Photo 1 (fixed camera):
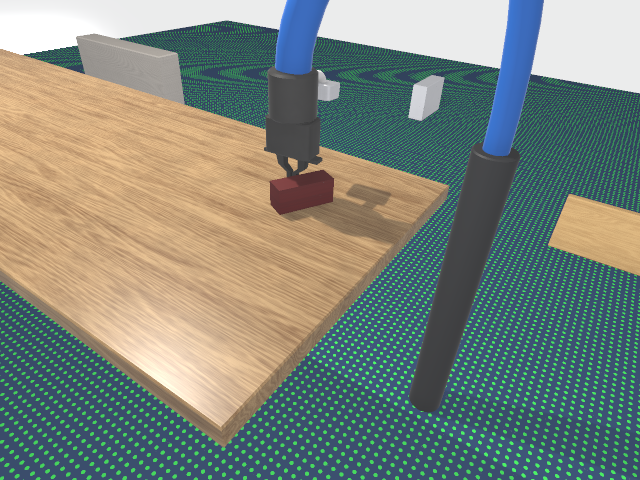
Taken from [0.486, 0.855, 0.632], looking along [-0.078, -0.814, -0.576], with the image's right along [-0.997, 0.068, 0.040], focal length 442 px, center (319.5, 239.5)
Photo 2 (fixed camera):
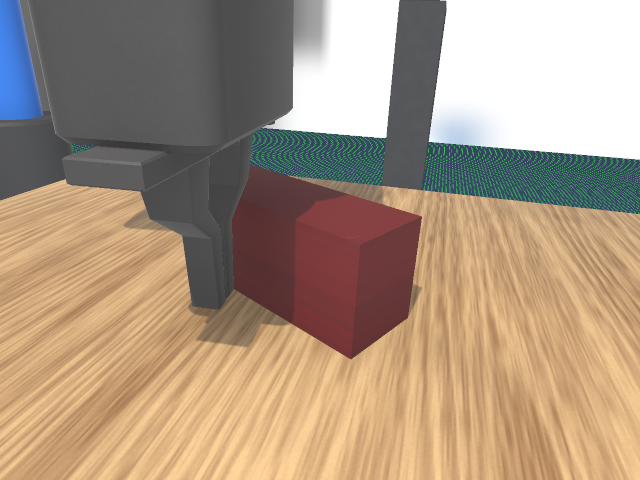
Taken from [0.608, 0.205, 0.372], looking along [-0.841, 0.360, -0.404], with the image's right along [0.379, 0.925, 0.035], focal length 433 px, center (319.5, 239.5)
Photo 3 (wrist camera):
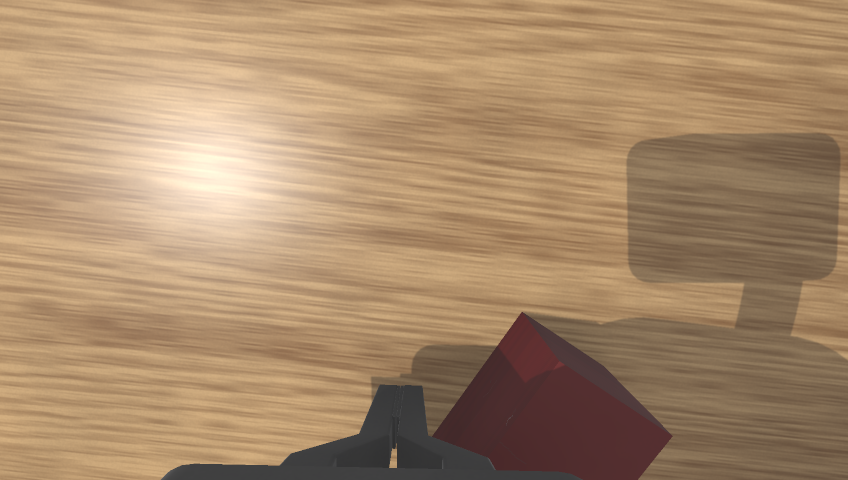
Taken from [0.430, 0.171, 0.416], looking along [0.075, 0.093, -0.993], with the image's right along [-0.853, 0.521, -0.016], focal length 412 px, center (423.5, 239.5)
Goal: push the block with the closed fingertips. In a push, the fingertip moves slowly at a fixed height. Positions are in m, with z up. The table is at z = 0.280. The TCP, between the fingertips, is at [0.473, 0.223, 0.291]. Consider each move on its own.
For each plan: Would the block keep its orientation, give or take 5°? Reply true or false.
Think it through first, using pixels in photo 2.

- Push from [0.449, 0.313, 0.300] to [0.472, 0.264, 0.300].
Center of mass: [291, 244]
Path: [399, 221] to [319, 256]
Looking along the push, its line passes 0.014 m left of the center of mass.
Pushing on the left turns it clockwise.
Answer: false

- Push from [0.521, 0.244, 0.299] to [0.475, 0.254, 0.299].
Center of mass: [291, 244]
Path: [320, 346] to [298, 266]
Looking along the push, its line passes 0.001 m right of the center of mass.
The fingertip meets that side 53° from head-on, so it slides along it, and the force ends up right of the center of mass.
That turns it counterclockwise.
Answer: false

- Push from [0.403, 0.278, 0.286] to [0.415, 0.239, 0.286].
Center of mass: [291, 244]
Path: [294, 221] to [226, 239]
Looking along the push, its line passes 0.048 m right of the center of mass.
Pushing on the right turns it counterclockwise.
Answer: false

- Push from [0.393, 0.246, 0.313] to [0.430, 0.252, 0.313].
Center of mass: [291, 244]
Path: [228, 172] to [259, 193]
The line of the push goes through the center of mass.
That leaves almost no lever to turn it.
Answer: true

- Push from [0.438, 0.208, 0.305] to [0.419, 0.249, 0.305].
Center of mass: [291, 244]
Path: [155, 226] to [248, 201]
Looking along the push, its line passes 0.040 m left of the center of mass.
Pushing on the left turns it clockwise.
Answer: false
